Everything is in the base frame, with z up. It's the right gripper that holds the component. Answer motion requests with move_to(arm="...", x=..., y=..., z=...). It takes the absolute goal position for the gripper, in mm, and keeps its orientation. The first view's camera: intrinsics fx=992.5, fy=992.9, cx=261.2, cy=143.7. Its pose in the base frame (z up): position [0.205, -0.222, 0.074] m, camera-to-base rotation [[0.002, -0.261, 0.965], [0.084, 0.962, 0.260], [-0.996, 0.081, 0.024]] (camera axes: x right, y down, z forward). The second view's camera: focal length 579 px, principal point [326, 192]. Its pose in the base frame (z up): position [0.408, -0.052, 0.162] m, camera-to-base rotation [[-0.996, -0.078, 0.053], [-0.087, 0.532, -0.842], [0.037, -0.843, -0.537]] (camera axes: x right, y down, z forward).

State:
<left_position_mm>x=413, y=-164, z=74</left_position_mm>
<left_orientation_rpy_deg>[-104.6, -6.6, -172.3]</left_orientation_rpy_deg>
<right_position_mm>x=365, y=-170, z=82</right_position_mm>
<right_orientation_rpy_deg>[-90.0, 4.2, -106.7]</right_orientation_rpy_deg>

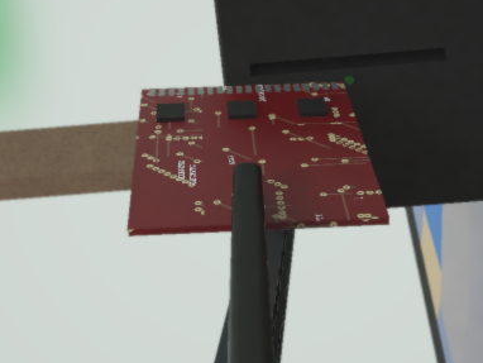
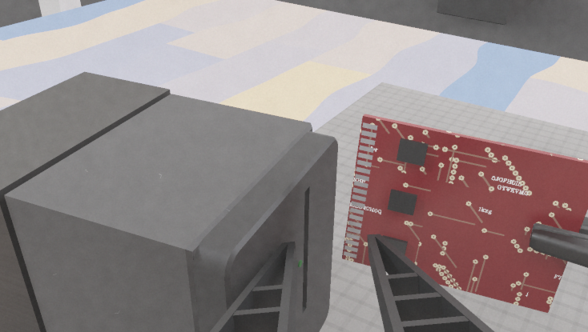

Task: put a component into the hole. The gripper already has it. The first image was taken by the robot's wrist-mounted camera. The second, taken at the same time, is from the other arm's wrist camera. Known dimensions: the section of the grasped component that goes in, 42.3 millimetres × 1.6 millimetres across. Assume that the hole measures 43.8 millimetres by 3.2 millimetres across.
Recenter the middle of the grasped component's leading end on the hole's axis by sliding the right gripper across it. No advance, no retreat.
move_to(arm="right", x=366, y=-168, z=59)
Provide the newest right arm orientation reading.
[-90.0, 4.2, -106.7]
